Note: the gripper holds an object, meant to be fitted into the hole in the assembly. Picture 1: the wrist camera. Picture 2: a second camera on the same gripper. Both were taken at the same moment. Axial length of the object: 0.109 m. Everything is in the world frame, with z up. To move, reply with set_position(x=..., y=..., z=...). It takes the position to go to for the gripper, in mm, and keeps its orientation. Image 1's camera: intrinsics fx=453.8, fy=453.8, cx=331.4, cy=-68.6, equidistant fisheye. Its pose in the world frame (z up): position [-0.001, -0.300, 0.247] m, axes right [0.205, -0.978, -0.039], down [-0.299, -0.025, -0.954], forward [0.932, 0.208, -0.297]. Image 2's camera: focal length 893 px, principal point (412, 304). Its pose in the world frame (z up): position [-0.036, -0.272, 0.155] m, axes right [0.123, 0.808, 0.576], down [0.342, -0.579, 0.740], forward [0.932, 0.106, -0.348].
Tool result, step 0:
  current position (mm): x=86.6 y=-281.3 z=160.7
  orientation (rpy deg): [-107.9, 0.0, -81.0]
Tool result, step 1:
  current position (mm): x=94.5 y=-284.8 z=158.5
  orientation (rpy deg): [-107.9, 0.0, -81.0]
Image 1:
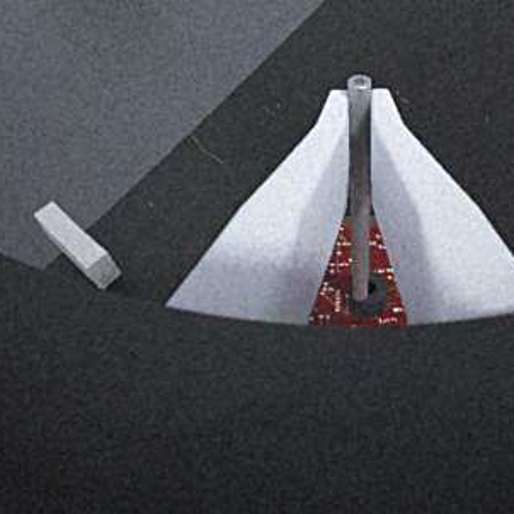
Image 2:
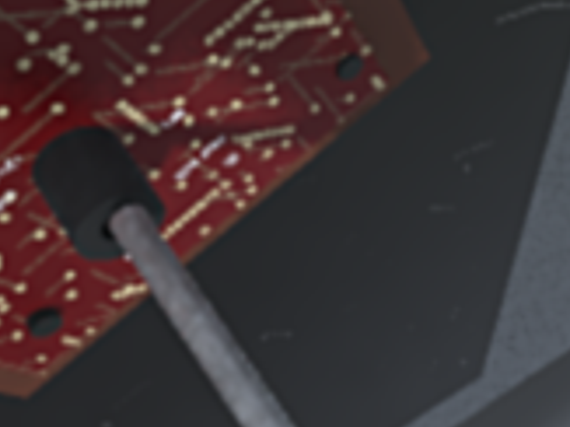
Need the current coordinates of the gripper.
x=94.5 y=-284.8 z=158.5

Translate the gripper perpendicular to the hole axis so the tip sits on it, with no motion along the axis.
set_position(x=100.1, y=-287.2, z=158.5)

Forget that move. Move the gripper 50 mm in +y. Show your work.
Now at x=94.5 y=-284.8 z=158.5
Move by x=0.0 y=50.0 z=0.0
x: 94.5 + 0.0 = 94.5
y: -284.8 + 50.0 = -234.8
z: 158.5 + 0.0 = 158.5
So: set_position(x=94.5, y=-234.8, z=158.5)
